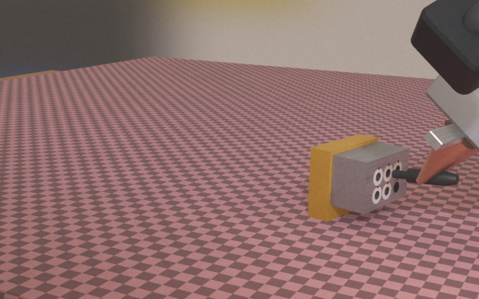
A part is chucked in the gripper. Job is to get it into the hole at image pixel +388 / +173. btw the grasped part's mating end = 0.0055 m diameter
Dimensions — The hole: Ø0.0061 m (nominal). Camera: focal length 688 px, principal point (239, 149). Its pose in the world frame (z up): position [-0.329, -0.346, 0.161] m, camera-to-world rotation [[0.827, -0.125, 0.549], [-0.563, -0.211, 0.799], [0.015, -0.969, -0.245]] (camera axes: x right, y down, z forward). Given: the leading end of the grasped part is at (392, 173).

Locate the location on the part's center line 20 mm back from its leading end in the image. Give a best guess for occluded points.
(421, 176)

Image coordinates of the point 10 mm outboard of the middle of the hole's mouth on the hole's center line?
(401, 176)

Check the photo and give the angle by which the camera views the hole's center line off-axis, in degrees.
62

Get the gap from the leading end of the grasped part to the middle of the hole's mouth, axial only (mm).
6.4

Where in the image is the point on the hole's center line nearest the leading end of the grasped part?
(396, 175)

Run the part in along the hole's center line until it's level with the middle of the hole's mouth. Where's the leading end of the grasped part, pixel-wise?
(384, 172)

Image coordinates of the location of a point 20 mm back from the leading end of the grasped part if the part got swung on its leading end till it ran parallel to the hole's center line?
(420, 180)

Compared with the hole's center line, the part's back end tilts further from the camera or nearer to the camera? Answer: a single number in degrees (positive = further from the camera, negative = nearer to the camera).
4

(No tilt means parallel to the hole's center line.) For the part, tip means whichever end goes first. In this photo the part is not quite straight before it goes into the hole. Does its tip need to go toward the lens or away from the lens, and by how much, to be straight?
Away from the lens, 4°

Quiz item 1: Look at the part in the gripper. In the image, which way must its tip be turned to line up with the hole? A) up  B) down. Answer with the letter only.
A

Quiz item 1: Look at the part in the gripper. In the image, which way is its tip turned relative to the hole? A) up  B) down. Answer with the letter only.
B

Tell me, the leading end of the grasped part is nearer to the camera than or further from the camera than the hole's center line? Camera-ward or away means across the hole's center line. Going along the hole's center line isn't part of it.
Nearer

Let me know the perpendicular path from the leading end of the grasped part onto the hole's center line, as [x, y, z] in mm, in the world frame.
[5.0, 1.2, -1.9]

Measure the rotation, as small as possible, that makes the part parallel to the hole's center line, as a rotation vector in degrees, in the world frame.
[5, 1, -6]

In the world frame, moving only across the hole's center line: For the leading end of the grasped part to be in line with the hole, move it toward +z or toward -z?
-z

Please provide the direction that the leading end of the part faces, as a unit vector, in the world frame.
[-0.34, 0.94, -0.10]
